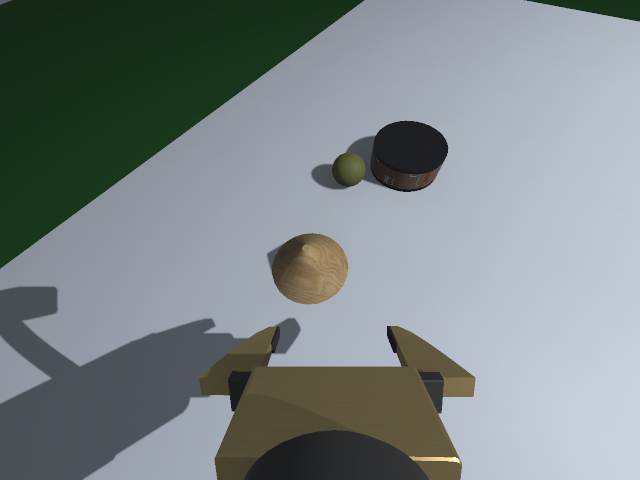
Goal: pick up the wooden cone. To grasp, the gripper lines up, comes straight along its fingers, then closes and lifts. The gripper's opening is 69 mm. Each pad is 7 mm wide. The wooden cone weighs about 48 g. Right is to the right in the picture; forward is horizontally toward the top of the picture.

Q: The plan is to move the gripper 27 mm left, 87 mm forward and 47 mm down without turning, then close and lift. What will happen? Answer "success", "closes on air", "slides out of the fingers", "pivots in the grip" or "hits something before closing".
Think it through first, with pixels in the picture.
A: Open fingertips: [268, 246] and [338, 244]
Their height above the table: 29 mm
Way in: clear.
The fingers overlap it by 20 mm from their tips.
They meet a corner or a slope.
That's too steep for friction to hold.
Answer: slides out of the fingers
